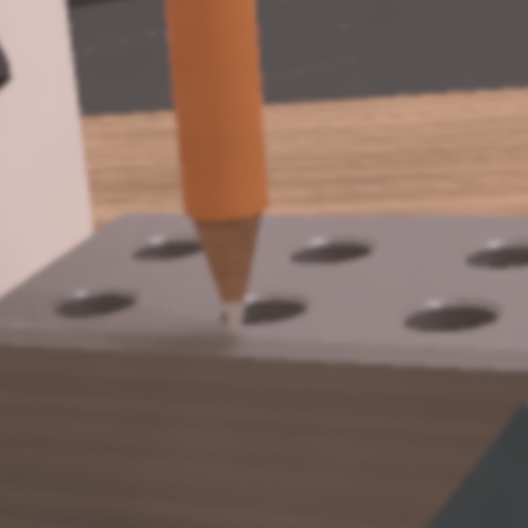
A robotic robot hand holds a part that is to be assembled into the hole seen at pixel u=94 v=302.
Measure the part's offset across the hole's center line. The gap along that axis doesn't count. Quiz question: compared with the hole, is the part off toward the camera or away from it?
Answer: Toward it

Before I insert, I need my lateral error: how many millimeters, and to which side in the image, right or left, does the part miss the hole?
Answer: 13.9 mm, right
